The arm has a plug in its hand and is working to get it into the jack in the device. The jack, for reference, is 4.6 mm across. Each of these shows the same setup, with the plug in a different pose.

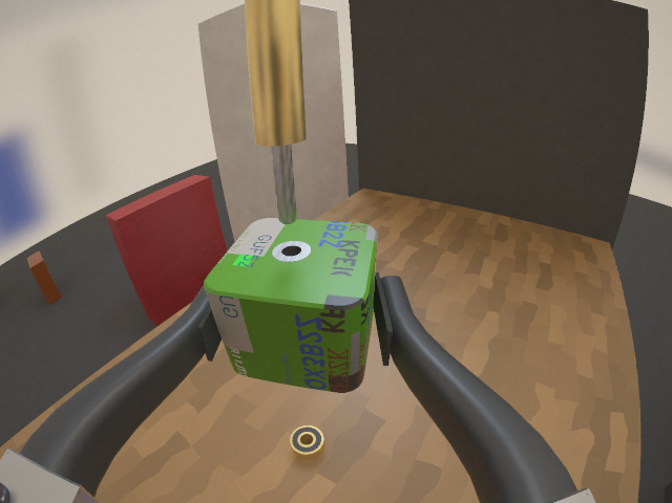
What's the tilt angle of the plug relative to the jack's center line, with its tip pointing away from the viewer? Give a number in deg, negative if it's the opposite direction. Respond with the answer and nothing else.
0.0

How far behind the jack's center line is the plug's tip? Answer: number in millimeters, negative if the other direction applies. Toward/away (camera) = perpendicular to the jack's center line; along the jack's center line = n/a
0.0
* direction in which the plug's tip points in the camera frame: [0.03, 0.85, 0.53]

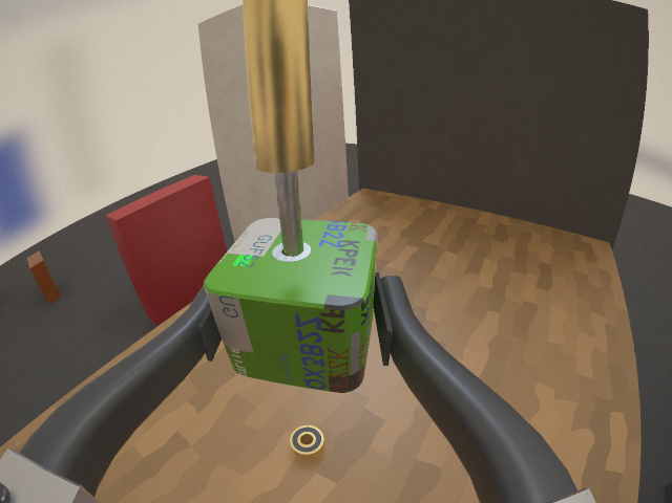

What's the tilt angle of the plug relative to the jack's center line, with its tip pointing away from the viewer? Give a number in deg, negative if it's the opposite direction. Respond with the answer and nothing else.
0.0

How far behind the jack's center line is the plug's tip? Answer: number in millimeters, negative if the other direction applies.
-9.4
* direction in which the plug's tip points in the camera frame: [0.03, 0.85, 0.53]

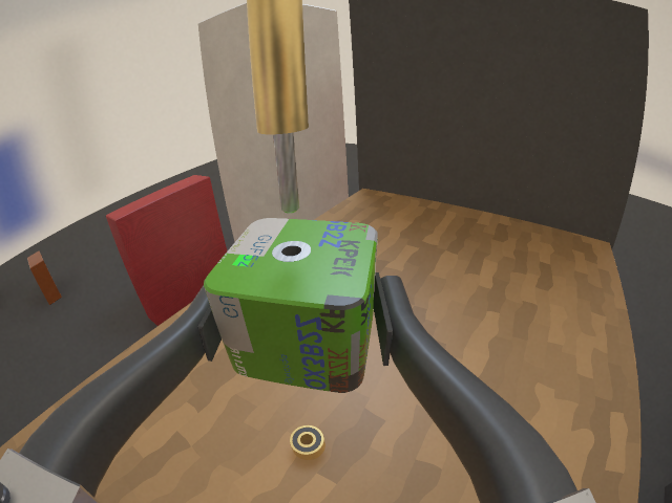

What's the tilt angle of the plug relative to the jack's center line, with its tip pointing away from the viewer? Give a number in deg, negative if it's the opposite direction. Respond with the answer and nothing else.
1.3

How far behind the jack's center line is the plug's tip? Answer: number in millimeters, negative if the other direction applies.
0.9
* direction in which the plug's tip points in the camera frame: [0.03, 0.84, 0.55]

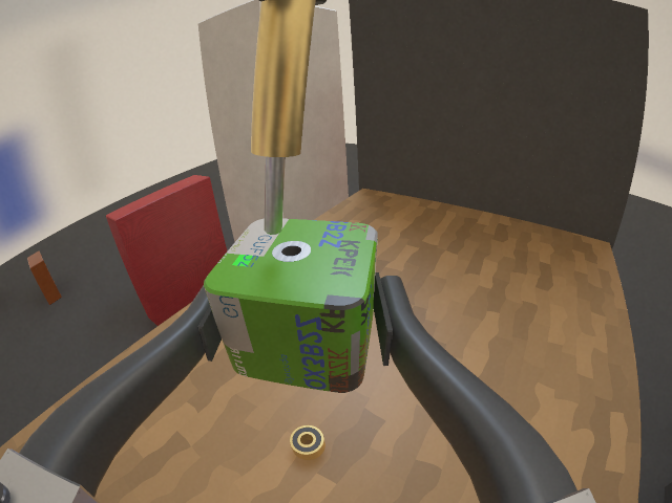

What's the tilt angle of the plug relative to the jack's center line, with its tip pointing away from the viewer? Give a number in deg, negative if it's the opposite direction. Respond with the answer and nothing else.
-1.4
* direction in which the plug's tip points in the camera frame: [-0.10, 0.87, 0.48]

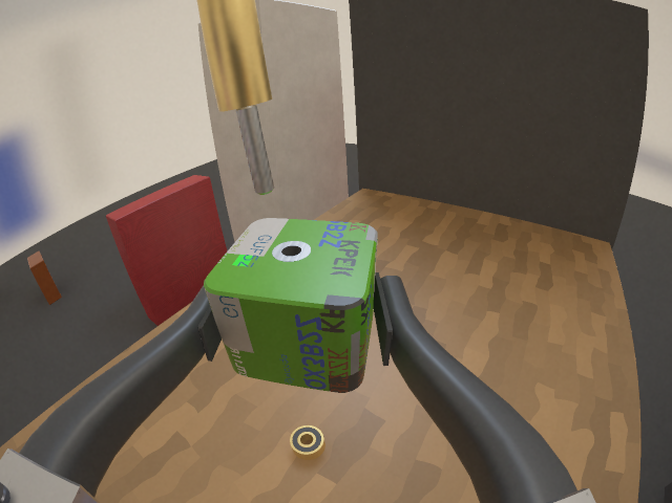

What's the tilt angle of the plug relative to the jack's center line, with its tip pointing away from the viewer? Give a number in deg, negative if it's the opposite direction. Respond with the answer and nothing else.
0.0

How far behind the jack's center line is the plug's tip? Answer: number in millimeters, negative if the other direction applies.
-1.7
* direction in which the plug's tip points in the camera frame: [0.13, 0.83, 0.54]

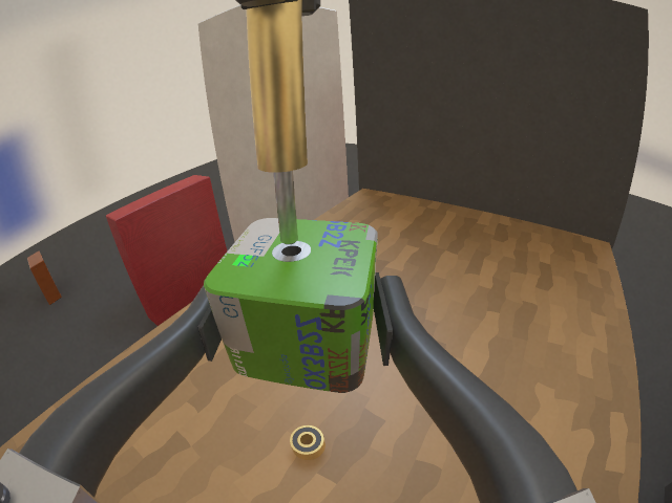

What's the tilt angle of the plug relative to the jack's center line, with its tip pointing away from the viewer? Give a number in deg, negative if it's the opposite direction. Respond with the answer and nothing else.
0.2

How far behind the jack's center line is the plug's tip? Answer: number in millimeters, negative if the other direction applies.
0.1
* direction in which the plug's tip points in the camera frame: [0.02, 0.85, 0.53]

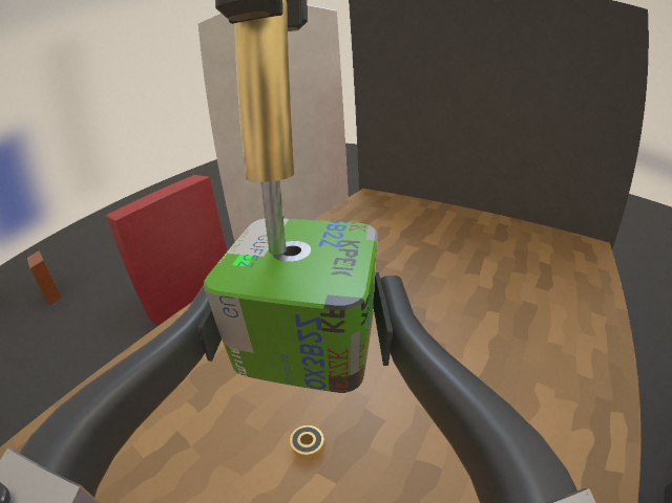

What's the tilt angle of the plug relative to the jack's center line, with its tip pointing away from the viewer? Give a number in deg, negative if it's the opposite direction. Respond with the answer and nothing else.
-3.8

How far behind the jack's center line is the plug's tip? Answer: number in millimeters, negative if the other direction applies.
-0.5
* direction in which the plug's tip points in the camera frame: [0.02, 0.88, 0.47]

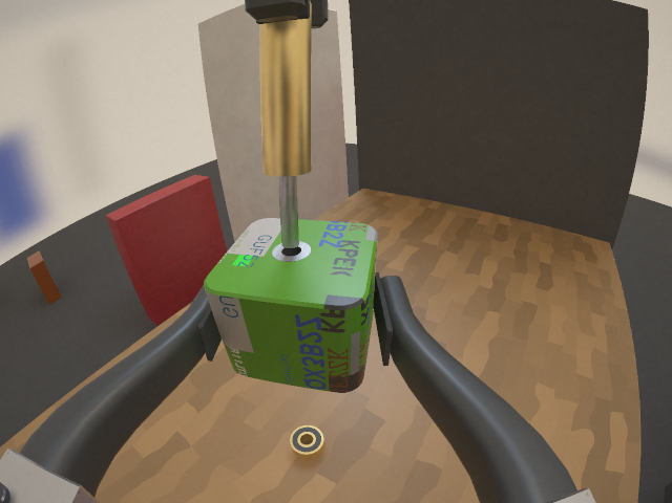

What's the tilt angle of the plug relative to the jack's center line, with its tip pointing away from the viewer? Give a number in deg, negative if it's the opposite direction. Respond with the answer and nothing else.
-3.8

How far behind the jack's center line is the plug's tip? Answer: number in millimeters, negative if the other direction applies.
1.5
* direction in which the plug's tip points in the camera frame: [-0.01, 0.89, 0.46]
